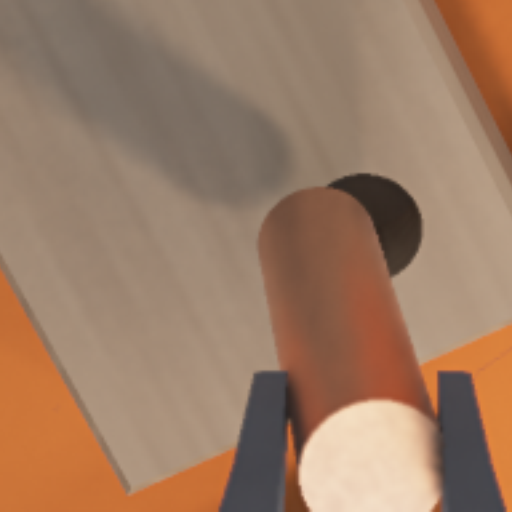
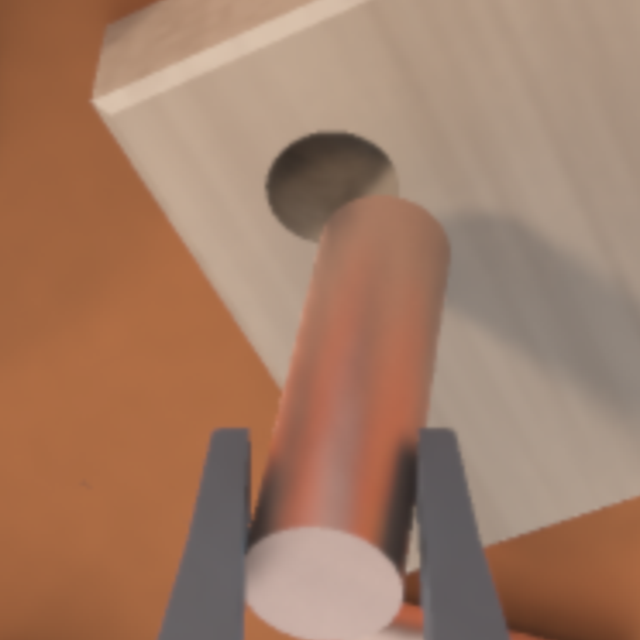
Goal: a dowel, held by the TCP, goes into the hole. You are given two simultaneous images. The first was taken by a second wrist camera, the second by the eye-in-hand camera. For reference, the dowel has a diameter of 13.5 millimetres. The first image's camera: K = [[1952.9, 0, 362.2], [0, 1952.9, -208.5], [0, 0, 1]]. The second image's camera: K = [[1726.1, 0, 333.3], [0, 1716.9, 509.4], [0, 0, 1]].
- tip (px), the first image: (316, 242)
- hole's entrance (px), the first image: (363, 229)
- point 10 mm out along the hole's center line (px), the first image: (363, 266)
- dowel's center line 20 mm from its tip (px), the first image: (337, 324)
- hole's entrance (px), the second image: (332, 189)
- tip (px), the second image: (385, 251)
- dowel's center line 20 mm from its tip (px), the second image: (361, 373)
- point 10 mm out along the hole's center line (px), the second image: (332, 244)
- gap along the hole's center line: 8.3 mm
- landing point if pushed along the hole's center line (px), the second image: (383, 205)
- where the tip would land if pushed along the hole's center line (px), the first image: (318, 212)

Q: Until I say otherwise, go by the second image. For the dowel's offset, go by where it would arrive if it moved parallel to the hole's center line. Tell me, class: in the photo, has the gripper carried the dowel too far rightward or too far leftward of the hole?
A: It has carried it too far rightward.

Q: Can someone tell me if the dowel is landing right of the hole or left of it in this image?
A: It's landing right of it.

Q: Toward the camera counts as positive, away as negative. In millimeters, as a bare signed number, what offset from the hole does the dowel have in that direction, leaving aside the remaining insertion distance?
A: -2.2

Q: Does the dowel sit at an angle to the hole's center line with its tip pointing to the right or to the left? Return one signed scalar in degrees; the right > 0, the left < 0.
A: 7

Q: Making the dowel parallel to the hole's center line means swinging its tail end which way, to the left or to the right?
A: right
